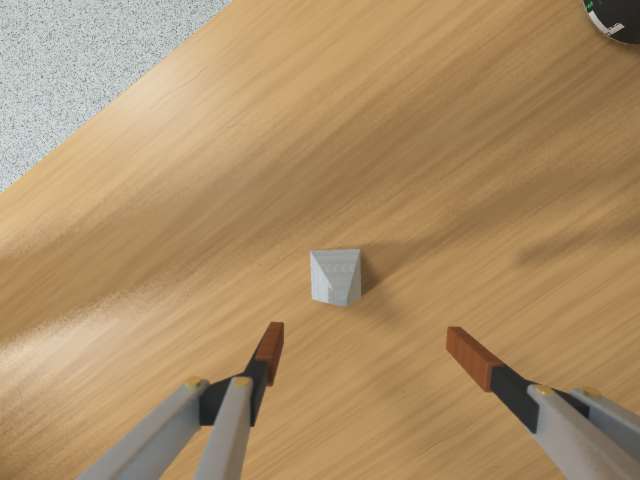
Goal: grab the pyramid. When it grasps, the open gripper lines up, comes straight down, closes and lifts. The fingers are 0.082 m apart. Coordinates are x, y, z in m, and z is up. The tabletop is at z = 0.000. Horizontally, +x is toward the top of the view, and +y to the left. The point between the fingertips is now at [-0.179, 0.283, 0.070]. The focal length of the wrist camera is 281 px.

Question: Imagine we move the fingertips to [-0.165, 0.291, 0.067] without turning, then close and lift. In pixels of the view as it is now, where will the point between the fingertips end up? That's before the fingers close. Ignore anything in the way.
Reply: [348, 307]

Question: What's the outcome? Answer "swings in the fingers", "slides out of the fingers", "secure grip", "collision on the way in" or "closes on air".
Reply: closes on air
